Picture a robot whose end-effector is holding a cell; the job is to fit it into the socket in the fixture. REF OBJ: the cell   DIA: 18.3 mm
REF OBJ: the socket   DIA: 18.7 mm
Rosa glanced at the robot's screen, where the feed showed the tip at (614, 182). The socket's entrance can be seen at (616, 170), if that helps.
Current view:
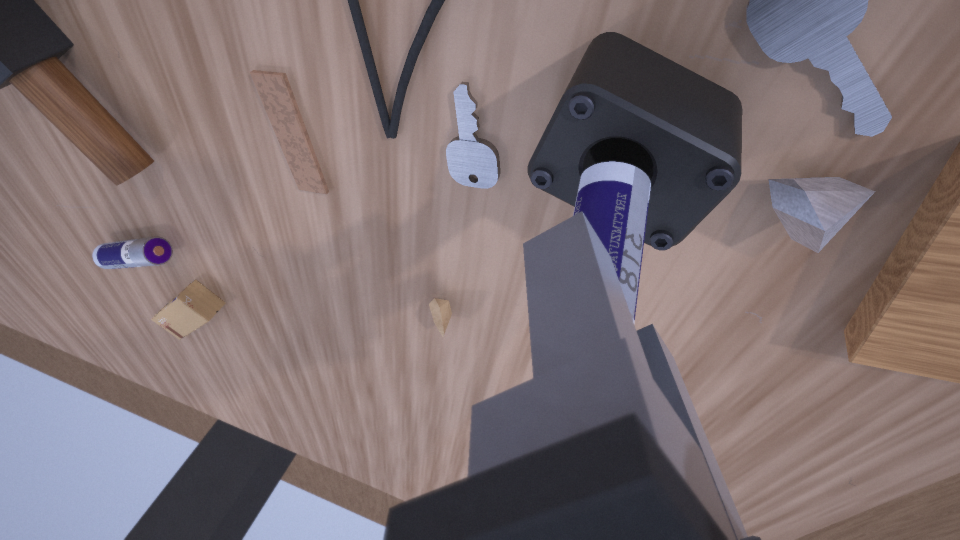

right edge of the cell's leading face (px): (650, 188)
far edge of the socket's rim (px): (608, 197)
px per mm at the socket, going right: 3.8
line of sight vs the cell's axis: 53 degrees
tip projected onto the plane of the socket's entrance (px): (617, 174)
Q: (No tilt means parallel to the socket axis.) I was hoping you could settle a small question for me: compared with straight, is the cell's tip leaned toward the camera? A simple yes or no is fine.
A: Yes
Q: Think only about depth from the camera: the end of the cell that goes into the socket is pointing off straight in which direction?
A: Toward the camera
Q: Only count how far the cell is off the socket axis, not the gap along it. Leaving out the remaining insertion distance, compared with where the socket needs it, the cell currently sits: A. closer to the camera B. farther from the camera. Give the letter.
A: B
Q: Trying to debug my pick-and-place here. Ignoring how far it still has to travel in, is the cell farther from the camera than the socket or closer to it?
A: Farther
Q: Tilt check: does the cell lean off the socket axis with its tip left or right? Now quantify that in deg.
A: 6 degrees left
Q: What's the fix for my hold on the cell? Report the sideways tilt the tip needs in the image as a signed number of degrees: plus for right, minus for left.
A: 6°
